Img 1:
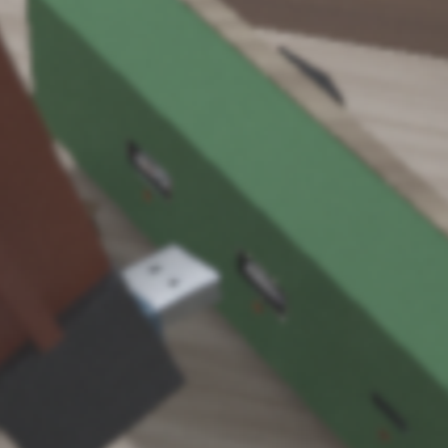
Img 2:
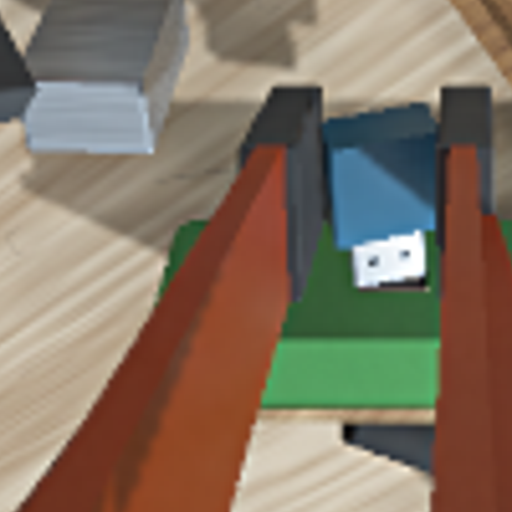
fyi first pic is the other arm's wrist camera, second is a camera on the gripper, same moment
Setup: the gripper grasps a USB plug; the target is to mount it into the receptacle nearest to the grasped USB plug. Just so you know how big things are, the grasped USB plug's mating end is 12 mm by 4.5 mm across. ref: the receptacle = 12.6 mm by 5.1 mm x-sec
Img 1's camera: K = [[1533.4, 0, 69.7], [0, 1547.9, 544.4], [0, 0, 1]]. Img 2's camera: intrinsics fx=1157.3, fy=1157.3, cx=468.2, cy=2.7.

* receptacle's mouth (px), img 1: x=261, y=282
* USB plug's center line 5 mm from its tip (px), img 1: x=170, y=286
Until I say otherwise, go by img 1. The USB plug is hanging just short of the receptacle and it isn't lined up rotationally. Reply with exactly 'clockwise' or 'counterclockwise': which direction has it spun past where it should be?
counterclockwise
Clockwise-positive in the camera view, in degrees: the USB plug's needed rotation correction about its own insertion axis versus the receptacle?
16°
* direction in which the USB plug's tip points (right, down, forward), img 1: [0.84, -0.47, 0.27]
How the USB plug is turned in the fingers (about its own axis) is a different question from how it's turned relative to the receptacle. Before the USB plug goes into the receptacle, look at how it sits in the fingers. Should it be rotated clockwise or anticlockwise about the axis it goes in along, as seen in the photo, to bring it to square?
It should be rotated clockwise.
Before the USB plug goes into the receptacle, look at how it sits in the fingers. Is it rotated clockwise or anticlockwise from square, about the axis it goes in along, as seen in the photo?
It's rotated anticlockwise from square.
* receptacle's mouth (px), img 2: x=393, y=279
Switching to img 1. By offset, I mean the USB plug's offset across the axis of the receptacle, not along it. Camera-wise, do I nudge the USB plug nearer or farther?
farther
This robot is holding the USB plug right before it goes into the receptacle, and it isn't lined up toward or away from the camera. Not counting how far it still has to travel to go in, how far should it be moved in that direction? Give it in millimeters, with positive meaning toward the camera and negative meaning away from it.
-8 mm
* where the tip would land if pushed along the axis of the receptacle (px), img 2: x=390, y=319
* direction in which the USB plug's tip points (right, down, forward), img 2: [0.00, 0.83, 0.56]
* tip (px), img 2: x=387, y=271
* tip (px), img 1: x=197, y=272
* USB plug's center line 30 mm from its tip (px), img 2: x=380, y=143
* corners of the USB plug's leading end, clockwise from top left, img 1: x=173, y=245, x=218, y=275, x=222, y=300, x=178, y=270
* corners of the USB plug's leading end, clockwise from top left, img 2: x=351, y=269, x=417, y=255, x=423, y=273, x=357, y=288
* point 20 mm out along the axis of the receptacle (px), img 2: x=389, y=203
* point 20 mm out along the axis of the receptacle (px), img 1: x=156, y=337
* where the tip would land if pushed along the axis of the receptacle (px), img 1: x=265, y=238
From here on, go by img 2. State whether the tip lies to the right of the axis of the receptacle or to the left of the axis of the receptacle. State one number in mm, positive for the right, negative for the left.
-1
